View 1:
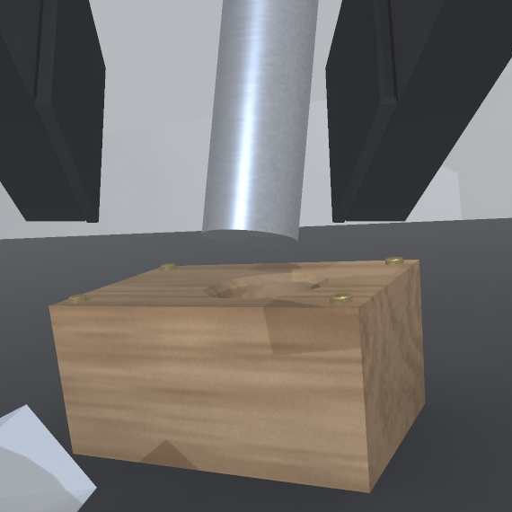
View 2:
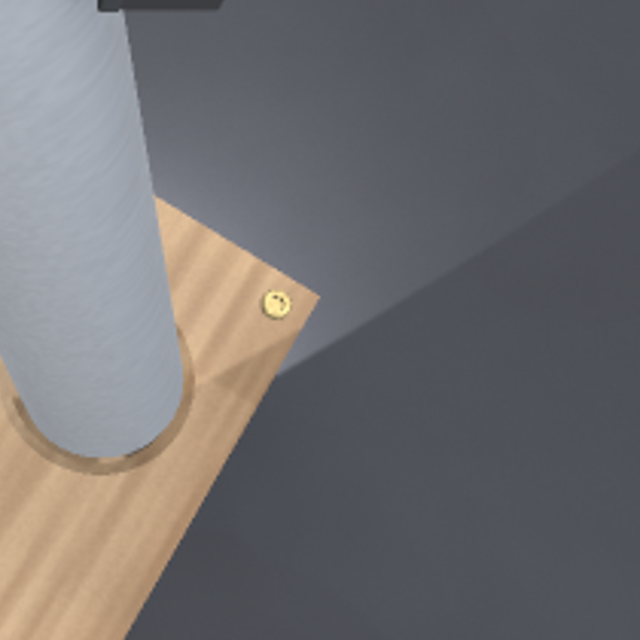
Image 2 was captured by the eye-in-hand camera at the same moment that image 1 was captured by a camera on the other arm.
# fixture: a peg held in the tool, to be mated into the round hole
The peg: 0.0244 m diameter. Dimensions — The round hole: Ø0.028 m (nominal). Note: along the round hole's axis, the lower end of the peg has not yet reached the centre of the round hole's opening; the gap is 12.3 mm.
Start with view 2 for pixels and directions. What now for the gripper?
Tilt the peg's top 14° right and 13° toward the bottom of the picture, pivoting on its tip. Shift the peg 3 mm toward the top of the picture. Then push it straight in.
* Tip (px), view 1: (249, 238)
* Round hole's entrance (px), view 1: (266, 285)
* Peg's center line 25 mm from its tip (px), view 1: (258, 141)
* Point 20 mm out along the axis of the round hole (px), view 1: (258, 206)
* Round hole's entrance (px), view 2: (95, 373)
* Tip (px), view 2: (101, 379)
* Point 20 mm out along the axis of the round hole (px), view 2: (113, 350)
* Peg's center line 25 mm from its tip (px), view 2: (78, 308)
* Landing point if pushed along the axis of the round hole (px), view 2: (90, 391)
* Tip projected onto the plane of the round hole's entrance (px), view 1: (254, 285)
